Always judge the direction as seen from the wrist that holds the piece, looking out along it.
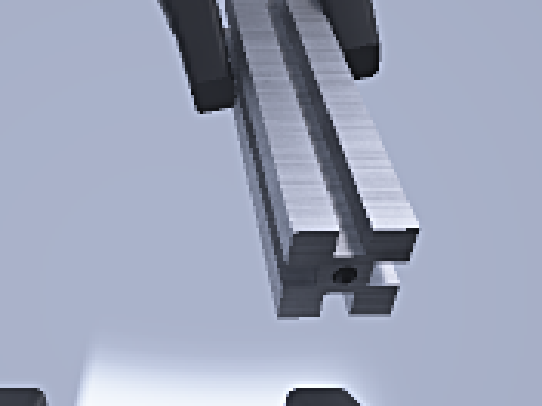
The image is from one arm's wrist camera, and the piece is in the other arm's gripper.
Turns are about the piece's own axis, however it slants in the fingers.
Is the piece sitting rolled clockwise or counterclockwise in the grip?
counterclockwise
